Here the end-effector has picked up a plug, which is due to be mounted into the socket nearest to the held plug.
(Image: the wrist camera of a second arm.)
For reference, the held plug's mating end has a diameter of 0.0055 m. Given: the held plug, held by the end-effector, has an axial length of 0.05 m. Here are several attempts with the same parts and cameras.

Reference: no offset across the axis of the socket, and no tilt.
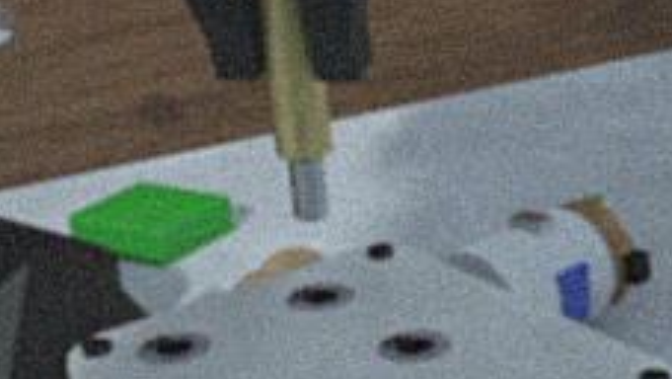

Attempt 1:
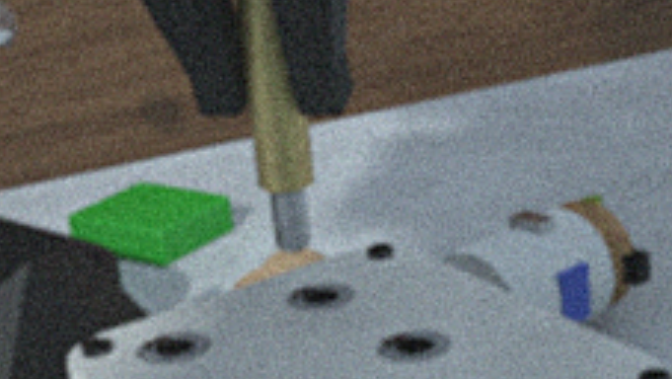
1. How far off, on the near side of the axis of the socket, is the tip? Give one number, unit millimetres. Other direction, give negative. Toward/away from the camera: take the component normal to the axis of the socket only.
-1.6

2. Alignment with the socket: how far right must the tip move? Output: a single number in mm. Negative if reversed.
3.3

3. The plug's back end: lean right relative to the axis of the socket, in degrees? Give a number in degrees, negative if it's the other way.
0

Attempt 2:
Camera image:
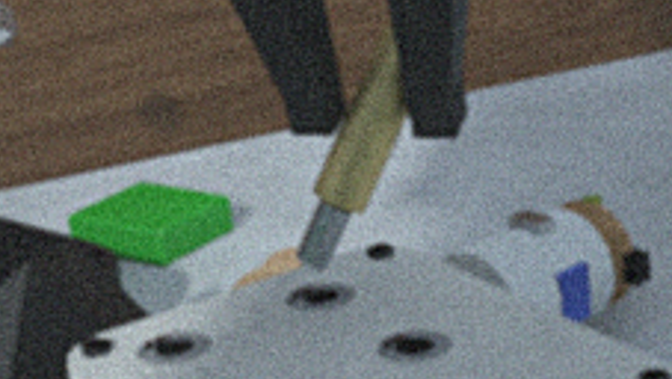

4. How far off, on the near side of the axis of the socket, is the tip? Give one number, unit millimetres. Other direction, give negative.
5.4

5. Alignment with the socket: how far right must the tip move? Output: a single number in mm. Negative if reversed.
1.1

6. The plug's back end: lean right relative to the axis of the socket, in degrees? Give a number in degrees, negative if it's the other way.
29

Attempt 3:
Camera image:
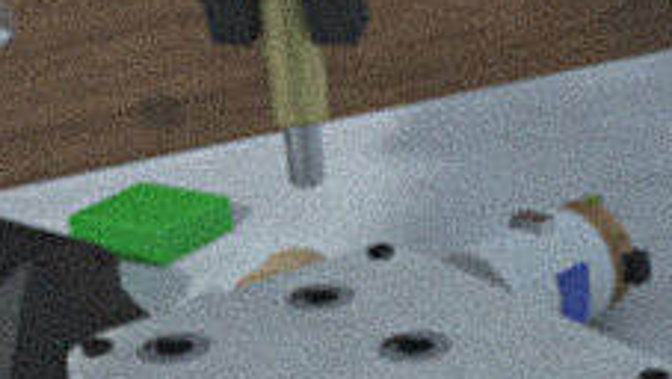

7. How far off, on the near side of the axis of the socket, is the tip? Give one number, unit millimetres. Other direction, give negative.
0.1

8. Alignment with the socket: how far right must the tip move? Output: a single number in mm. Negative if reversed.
0.0

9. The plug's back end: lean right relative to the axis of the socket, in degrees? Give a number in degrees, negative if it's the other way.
0

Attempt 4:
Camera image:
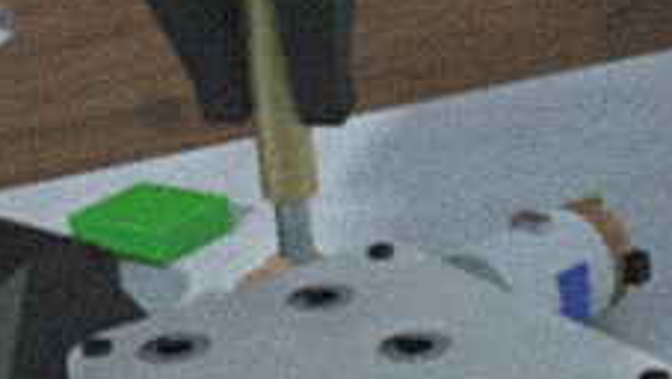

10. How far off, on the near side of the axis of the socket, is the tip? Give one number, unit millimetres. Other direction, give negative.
-1.4

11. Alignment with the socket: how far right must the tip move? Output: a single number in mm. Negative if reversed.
2.9

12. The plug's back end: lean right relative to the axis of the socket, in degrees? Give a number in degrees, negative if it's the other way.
0

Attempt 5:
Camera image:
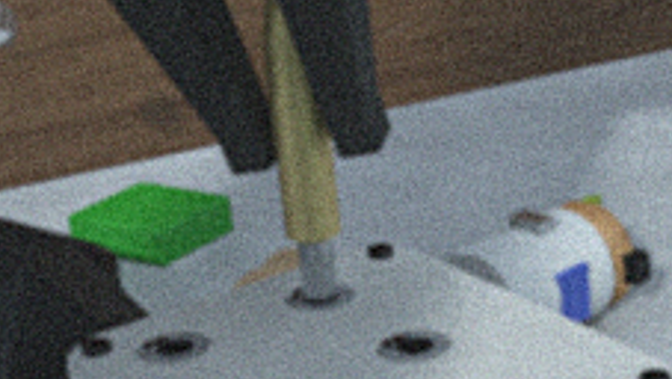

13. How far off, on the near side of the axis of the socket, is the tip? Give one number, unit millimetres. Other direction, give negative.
0.2

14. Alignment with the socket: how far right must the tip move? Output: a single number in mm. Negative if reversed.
0.0

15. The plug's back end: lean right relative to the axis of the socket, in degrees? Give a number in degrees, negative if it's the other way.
0

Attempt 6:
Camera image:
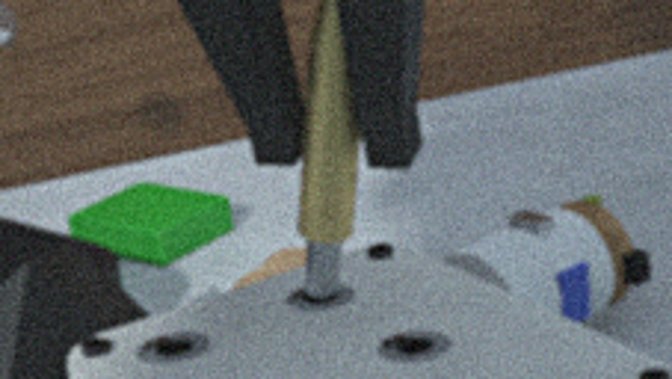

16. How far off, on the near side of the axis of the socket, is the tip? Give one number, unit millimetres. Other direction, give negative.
-0.1

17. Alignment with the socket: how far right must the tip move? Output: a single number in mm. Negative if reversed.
-0.1

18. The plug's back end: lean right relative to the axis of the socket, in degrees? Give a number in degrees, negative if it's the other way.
9

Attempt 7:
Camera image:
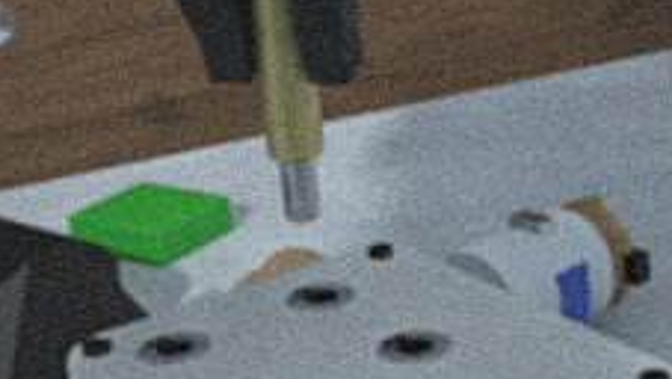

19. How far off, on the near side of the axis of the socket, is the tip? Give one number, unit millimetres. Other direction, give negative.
-2.7

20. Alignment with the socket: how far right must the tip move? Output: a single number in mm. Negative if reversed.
1.3

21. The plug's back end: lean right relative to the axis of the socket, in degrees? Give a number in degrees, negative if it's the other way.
0
